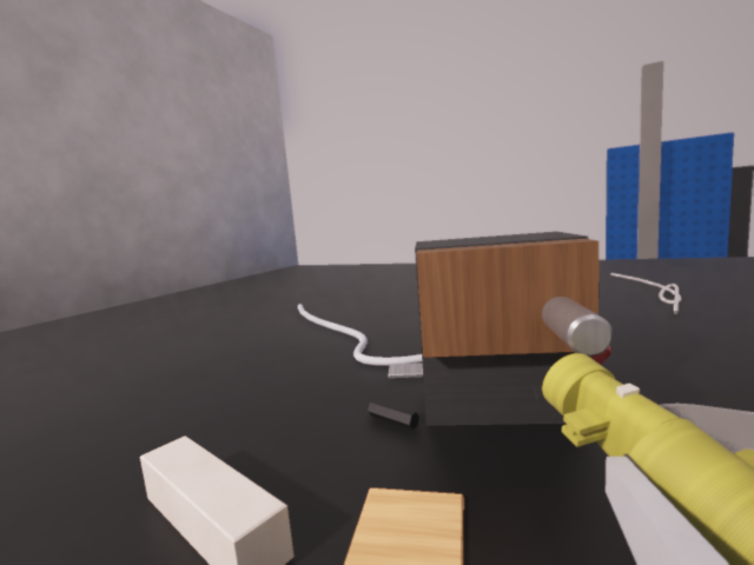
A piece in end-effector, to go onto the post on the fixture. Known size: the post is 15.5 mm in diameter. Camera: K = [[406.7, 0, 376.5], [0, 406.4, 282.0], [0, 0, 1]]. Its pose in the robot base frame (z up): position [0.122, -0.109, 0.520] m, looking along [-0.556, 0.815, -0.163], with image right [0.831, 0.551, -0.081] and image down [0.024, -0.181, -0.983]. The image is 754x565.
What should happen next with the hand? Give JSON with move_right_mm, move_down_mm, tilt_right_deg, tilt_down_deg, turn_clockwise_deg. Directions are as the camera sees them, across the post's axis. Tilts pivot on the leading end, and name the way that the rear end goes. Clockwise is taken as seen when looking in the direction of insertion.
{"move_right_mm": 10.2, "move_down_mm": -12.1, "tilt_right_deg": -23, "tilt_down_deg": -12, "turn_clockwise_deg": 0}
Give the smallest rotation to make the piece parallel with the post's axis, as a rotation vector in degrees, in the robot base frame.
[-13, -7, -22]
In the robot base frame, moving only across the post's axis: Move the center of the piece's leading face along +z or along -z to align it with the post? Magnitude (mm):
+z, 11.2 mm
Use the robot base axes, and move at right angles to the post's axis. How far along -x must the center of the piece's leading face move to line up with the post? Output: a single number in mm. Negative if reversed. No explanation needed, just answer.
-10.0
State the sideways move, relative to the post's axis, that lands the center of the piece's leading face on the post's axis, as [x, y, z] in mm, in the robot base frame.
[10.0, 5.1, 11.2]
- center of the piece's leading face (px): (567, 378)
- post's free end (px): (591, 337)
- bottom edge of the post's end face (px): (589, 354)
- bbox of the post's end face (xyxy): [572, 319, 610, 354]
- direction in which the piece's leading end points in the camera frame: [-0.28, -0.37, 0.88]
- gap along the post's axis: 9.7 mm
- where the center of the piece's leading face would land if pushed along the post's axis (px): (558, 368)
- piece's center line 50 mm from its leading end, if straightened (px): (646, 471)
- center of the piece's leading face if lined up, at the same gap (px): (603, 345)
